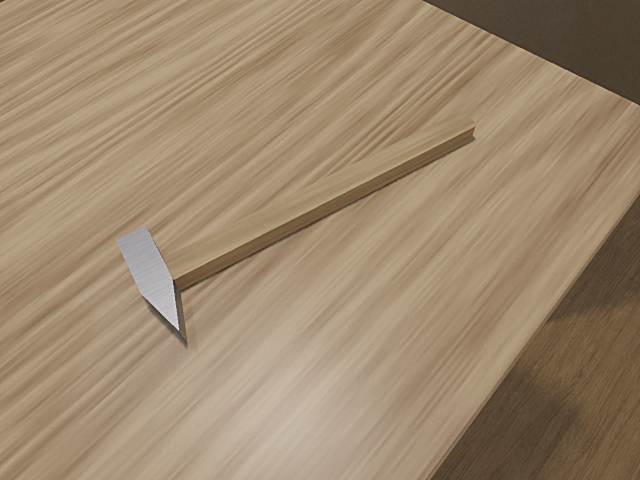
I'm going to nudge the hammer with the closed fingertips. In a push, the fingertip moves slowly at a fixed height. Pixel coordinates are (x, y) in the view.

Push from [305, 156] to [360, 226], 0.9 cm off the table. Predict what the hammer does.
It slides, and turns clockwise by about 20° (seen from above).
